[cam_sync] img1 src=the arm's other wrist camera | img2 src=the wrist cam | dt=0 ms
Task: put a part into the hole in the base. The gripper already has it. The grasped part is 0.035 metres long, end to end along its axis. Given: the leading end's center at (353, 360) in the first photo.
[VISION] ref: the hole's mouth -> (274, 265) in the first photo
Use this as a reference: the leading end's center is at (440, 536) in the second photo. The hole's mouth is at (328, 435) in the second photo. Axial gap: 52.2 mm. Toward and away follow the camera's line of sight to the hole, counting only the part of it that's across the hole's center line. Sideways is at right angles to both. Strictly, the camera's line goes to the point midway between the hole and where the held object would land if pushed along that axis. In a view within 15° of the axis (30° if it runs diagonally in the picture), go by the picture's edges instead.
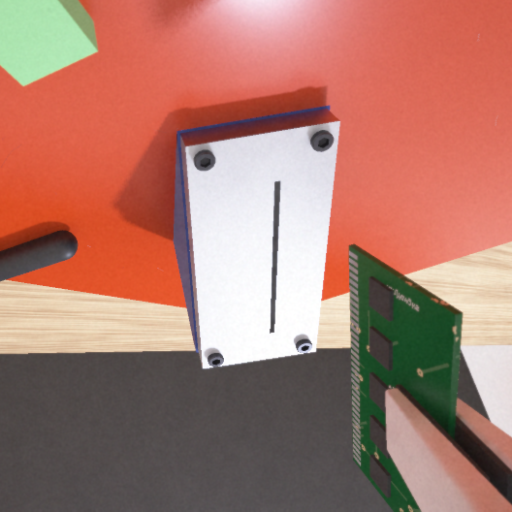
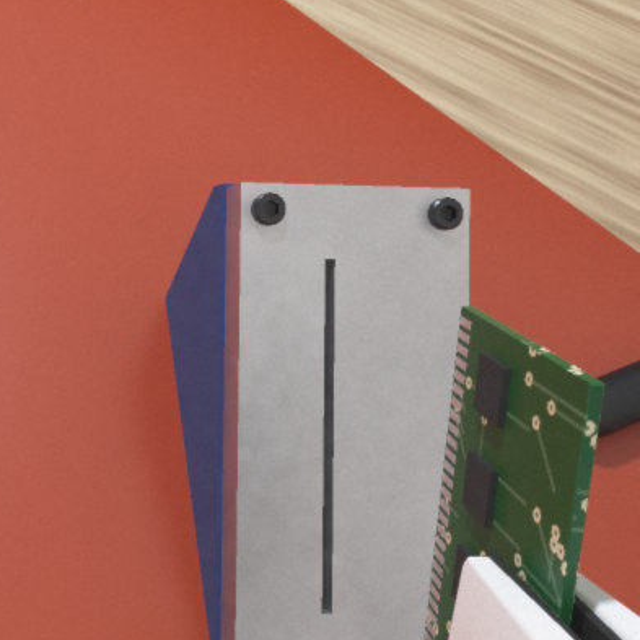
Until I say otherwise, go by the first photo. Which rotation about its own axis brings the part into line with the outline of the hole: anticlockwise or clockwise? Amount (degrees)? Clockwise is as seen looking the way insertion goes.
Clockwise, 0.4 degrees

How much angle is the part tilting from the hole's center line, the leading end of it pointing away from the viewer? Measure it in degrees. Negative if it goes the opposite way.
9.6

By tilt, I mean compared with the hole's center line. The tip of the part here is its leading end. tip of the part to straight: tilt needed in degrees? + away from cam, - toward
-9.6°

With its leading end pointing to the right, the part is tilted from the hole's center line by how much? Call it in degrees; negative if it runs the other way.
-12.3

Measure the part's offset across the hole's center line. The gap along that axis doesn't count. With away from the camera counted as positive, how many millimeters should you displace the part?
5.3 mm
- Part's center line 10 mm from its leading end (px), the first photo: (376, 383)
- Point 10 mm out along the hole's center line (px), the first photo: (283, 283)
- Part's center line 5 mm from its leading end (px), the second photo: (453, 552)
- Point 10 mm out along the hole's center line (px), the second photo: (349, 442)
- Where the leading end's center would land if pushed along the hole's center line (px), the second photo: (305, 472)
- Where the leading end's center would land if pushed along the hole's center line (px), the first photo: (288, 246)
